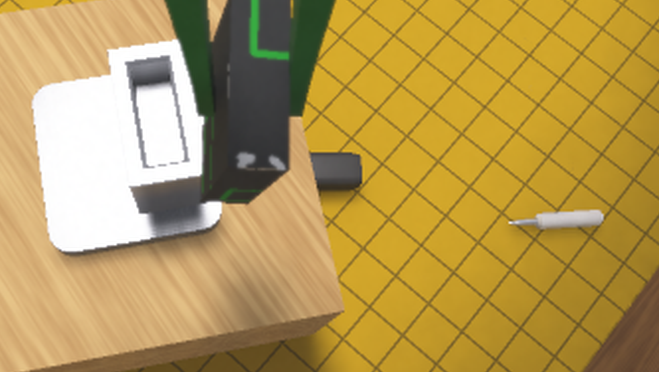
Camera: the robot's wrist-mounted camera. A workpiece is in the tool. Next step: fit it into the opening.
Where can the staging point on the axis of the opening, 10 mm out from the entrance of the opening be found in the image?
(154, 99)
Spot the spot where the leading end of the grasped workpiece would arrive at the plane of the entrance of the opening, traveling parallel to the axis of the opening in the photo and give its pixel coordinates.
(223, 191)
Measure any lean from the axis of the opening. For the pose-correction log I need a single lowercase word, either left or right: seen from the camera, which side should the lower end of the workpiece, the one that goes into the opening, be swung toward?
right
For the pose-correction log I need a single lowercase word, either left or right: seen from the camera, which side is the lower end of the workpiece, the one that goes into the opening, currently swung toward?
left
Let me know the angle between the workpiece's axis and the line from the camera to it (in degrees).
18
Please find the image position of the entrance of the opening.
(156, 110)
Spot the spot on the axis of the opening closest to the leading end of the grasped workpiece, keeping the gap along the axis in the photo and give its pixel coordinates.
(142, 34)
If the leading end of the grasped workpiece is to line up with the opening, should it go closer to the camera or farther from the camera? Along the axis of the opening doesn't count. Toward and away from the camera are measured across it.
farther
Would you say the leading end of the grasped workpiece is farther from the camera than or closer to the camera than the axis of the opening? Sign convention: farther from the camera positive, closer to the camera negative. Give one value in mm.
-37
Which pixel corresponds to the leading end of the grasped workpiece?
(225, 134)
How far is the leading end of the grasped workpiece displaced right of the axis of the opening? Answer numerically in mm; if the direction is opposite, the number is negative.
23
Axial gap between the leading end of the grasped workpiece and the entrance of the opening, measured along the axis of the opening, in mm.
58 mm
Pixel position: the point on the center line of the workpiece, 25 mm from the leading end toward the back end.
(240, 110)
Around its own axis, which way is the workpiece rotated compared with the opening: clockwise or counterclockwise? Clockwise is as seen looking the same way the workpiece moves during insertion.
clockwise
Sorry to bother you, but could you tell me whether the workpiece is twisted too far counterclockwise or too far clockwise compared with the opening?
Clockwise
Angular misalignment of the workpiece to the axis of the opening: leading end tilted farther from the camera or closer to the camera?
farther
